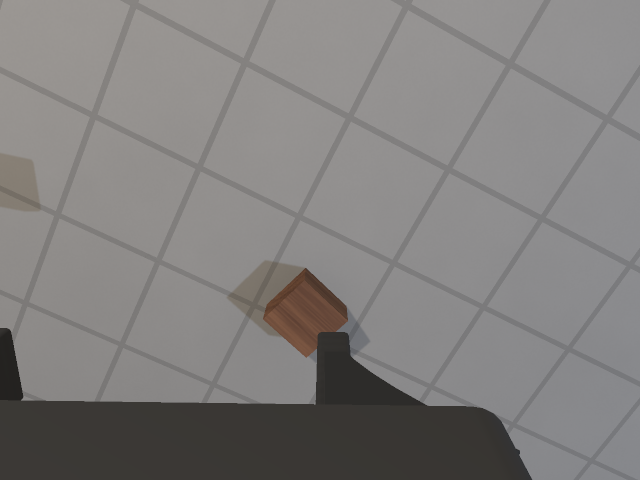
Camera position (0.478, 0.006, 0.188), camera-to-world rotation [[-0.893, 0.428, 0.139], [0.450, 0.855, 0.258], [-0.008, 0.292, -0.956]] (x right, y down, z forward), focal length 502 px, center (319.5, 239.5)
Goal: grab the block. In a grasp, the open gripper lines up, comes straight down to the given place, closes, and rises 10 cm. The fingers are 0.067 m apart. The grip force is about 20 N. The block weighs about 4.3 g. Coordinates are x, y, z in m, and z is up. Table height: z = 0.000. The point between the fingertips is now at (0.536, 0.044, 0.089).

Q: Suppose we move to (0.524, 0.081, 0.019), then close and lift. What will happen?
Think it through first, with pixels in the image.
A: Open fingertips: (215, 331) and (395, 333)
Their height above the table: 0.019 m
Way in: clear.
Between the pads: nothing. They close 0.006 m short of it.
Answer: The fingers miss it, and close on air.
